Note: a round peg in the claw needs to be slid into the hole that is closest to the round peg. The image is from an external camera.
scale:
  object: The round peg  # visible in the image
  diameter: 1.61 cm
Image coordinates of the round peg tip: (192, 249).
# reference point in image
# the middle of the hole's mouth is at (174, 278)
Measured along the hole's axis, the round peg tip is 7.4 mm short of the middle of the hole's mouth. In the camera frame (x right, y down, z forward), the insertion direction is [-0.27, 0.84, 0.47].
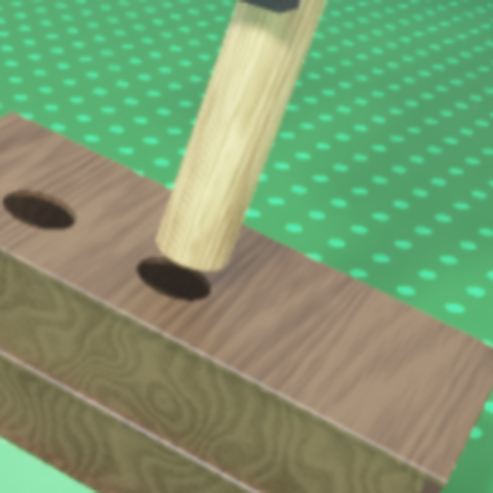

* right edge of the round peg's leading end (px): (227, 262)
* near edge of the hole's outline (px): (167, 296)
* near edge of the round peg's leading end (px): (186, 266)
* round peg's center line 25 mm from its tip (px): (228, 148)
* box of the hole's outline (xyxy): [136, 256, 211, 301]
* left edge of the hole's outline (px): (137, 265)
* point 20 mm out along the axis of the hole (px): (202, 199)
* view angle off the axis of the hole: 61.1°
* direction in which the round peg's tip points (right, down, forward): [-0.27, 0.84, 0.47]
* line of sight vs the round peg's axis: 62.5°
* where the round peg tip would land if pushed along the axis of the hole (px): (181, 277)

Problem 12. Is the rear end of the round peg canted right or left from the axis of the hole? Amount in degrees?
0.0°
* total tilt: 0.0°
